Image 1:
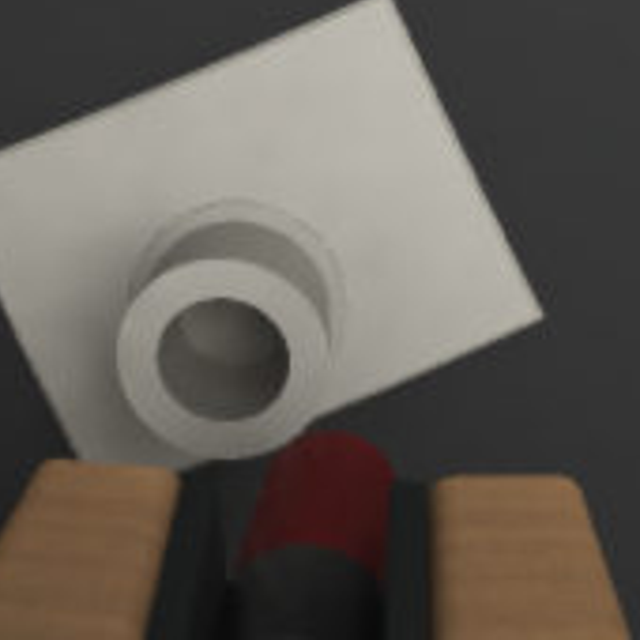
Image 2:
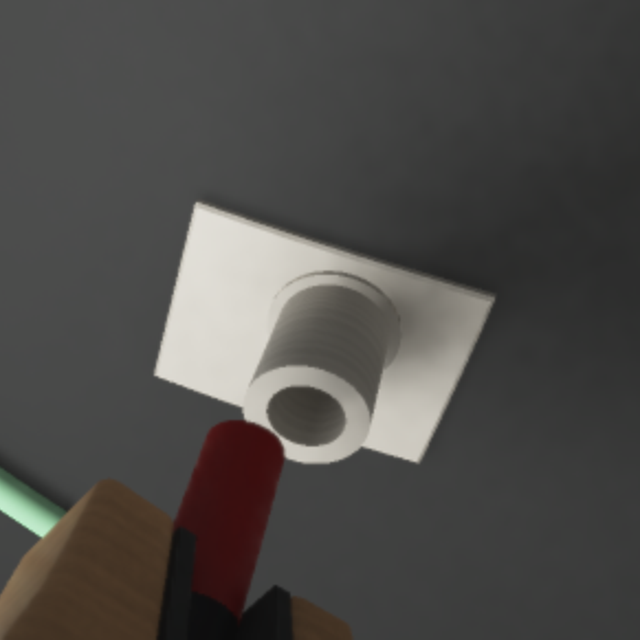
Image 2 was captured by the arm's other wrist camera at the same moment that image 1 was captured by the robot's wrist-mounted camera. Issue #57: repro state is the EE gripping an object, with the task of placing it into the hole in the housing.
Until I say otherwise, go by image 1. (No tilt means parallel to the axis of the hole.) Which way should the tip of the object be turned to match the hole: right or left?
Left
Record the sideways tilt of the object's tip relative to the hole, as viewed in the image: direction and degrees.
Right, 4°
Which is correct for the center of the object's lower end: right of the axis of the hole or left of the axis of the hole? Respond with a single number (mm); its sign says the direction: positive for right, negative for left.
+10.4
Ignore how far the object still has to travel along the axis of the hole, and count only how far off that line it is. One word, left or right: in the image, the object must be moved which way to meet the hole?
left
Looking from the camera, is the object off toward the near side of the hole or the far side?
Far side
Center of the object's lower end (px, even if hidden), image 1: (331, 488)
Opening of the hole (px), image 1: (223, 360)
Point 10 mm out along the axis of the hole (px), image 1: (215, 387)
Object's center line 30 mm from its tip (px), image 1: (304, 627)
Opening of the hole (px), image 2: (306, 416)
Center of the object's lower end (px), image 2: (245, 446)
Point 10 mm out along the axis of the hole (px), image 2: (292, 458)
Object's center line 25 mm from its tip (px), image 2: (197, 594)
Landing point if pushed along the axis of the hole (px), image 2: (280, 358)
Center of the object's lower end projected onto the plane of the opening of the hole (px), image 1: (330, 421)
